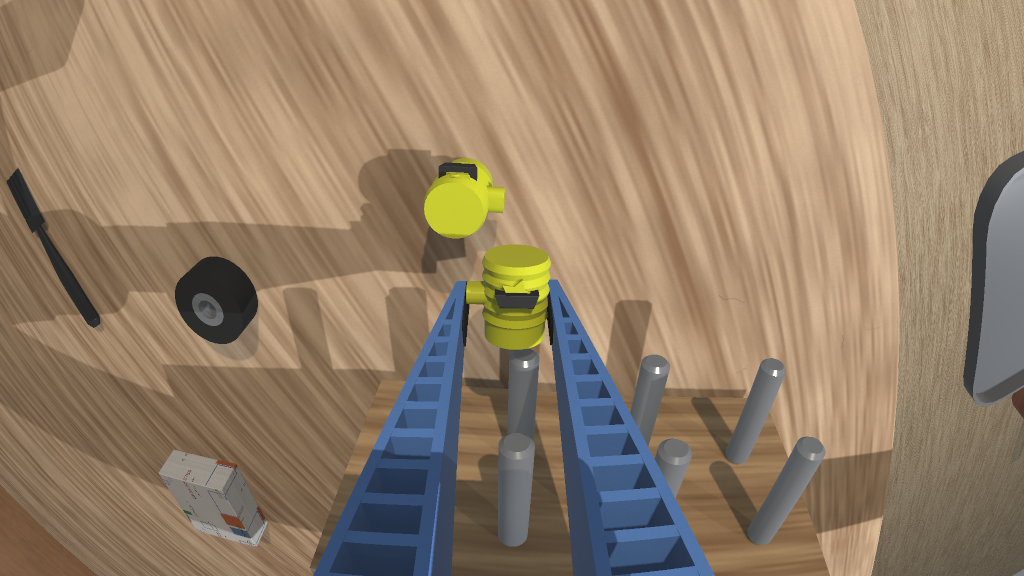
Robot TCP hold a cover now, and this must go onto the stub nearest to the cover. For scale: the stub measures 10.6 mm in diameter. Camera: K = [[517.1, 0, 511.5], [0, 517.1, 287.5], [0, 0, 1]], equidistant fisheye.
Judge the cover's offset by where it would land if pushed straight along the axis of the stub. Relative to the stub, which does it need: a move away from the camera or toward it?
toward
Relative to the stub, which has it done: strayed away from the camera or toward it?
away
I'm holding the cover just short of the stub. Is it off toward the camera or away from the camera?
It's off away from the camera.
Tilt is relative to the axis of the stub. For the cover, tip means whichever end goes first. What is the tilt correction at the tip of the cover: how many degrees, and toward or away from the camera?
6° away from the camera
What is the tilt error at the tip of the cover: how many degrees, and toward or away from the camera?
6° toward the camera
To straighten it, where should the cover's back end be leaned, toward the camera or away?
It should be leaned toward the camera.
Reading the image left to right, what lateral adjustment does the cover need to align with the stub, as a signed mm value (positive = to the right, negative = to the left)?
+3.7 mm
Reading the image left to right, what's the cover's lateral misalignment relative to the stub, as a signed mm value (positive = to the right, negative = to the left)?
-3.7 mm
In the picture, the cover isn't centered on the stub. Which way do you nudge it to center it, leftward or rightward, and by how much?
Rightward, 3.7 mm
